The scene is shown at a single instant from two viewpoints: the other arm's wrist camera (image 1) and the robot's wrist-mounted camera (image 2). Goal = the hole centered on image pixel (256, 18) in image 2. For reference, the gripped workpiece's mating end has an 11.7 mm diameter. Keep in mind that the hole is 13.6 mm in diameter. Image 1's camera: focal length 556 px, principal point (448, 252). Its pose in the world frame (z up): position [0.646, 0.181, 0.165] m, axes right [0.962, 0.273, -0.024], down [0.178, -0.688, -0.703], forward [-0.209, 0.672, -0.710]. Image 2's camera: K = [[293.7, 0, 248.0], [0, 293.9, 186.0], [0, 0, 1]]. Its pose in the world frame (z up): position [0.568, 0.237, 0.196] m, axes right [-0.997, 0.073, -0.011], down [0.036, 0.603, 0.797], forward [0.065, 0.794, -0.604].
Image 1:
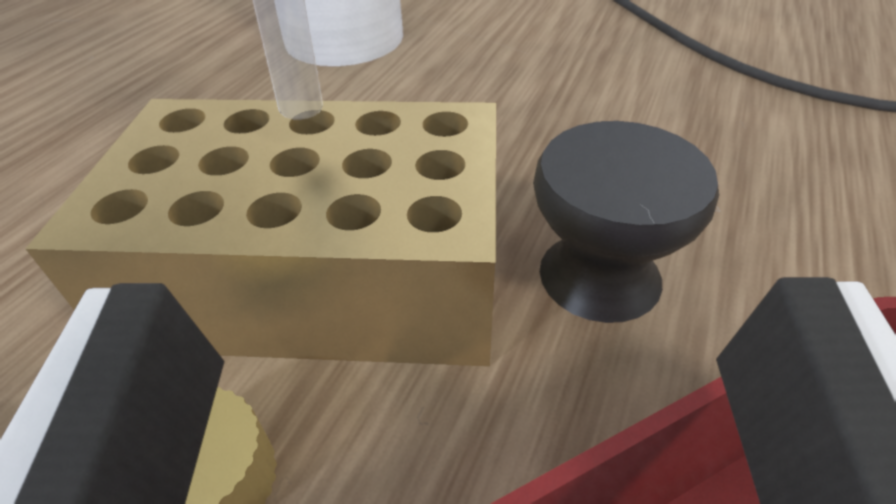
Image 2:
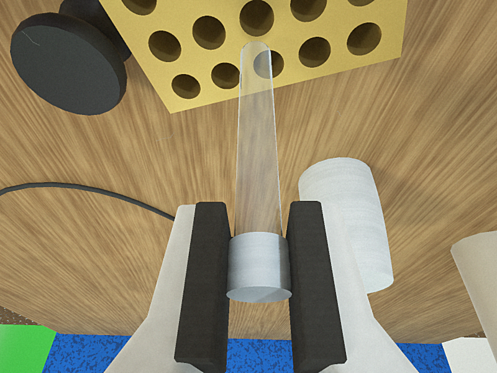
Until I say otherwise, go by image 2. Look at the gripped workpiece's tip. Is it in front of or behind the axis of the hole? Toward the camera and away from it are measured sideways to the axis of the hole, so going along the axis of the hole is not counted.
behind

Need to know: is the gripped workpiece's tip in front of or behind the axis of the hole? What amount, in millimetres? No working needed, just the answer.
behind, 8 mm

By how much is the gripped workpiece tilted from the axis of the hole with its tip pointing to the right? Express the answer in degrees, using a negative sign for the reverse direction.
-0.2

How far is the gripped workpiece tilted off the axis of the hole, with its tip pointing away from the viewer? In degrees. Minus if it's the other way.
-3.2

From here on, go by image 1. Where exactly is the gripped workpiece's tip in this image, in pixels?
(301, 109)

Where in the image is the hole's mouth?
(294, 161)

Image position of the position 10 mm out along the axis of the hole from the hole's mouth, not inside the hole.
(286, 130)

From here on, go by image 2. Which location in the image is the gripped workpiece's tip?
(255, 54)

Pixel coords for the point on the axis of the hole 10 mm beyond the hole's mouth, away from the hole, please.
(256, 31)

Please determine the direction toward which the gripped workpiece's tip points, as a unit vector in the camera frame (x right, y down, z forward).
[0.01, -0.83, 0.56]

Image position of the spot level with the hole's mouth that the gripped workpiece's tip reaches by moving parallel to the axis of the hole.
(255, 39)

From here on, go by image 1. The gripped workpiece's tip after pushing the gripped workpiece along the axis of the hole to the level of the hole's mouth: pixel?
(310, 146)
